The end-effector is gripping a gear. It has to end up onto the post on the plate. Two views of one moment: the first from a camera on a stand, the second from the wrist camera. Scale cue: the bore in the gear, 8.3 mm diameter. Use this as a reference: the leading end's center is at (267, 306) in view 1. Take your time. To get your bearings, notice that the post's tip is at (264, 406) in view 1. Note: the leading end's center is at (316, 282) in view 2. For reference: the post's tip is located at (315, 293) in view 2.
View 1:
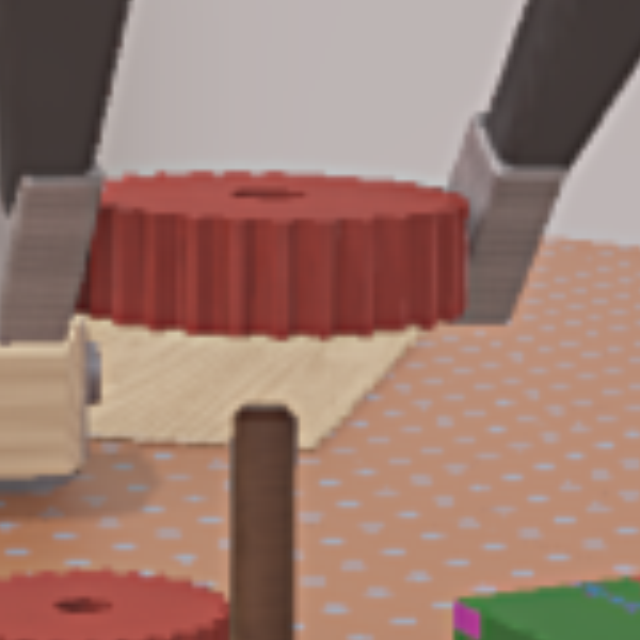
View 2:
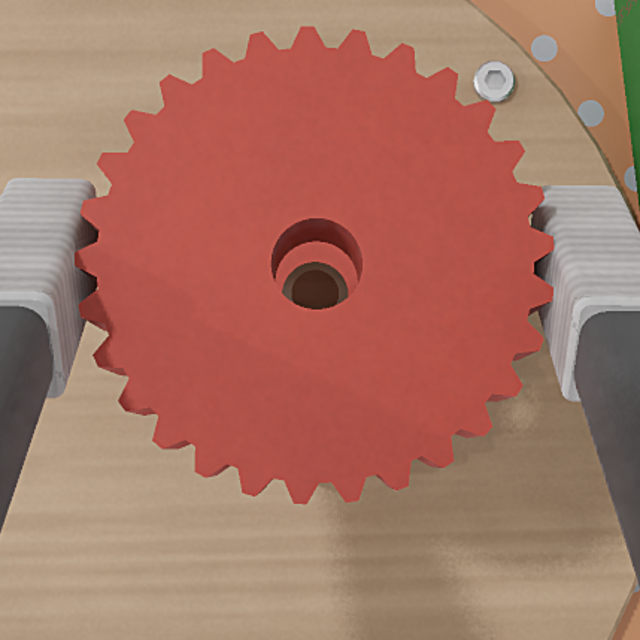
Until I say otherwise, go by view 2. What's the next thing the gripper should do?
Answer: It's lined up and straight, so guide it straight on.
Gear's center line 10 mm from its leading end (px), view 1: (268, 214)
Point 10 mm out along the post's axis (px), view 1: (264, 315)
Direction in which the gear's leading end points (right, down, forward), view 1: [-0.04, 0.96, 0.28]
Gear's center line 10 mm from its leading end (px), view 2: (316, 267)
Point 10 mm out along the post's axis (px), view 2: (315, 280)
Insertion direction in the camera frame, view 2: [-0.04, 0.03, 1.00]
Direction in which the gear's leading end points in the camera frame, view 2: [-0.04, 0.03, 1.00]
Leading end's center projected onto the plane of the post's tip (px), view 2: (316, 296)
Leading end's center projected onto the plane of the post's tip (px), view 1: (266, 406)
